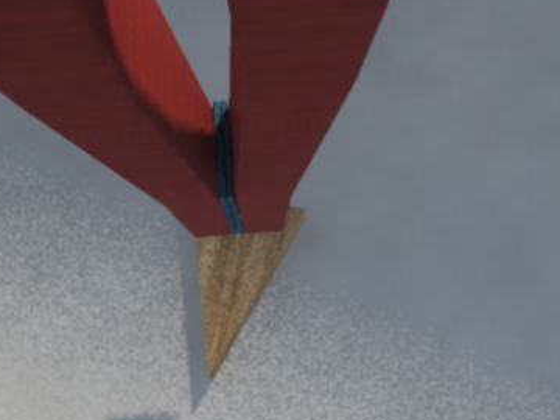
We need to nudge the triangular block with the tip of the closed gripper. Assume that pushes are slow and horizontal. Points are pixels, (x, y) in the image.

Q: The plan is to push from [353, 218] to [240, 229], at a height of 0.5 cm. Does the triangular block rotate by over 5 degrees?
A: Yes.
